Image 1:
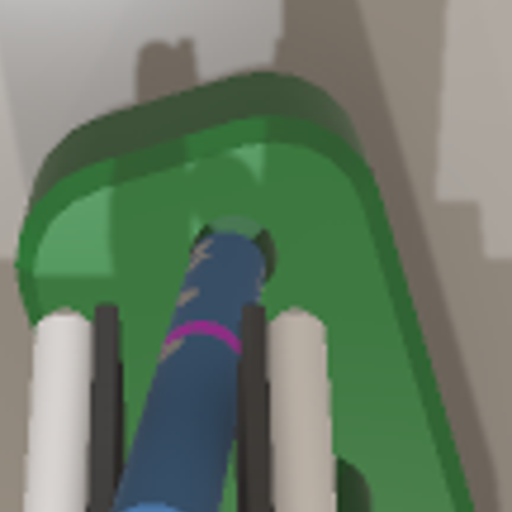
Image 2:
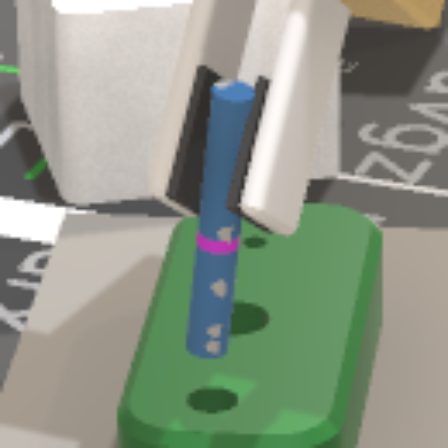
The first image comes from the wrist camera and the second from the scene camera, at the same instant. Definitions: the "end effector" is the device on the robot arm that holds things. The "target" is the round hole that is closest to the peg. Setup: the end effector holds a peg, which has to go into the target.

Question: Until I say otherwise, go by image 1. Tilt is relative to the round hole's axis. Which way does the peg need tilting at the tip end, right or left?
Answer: Left
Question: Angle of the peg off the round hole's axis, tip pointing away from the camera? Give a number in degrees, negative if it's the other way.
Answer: 1
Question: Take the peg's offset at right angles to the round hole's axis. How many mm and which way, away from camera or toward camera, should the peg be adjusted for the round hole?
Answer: 3.3 mm away from the camera.
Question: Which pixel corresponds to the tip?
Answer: (227, 267)
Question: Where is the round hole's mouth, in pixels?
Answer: (233, 257)
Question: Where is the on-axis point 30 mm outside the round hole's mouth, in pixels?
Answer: (248, 428)
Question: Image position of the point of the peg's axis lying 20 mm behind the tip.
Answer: (198, 382)
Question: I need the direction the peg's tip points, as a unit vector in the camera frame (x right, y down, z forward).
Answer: [0.12, -0.23, 0.96]
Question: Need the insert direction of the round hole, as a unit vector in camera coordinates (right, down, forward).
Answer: [0.00, -0.24, 0.97]
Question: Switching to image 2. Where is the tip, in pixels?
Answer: (206, 347)
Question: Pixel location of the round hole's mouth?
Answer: (212, 400)
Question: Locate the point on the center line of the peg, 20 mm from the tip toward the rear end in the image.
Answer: (219, 222)
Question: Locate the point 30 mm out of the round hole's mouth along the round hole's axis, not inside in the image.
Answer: (208, 208)
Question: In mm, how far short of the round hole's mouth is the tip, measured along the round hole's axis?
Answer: 10.2 mm
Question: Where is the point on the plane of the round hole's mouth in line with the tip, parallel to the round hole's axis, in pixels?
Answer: (208, 411)
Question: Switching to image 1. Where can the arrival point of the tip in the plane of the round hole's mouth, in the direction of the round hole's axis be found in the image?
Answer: (223, 220)
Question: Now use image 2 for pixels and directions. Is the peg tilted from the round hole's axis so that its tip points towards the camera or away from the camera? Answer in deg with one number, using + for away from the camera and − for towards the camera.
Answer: 3
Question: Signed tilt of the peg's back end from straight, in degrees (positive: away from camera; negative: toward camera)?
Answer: -3°
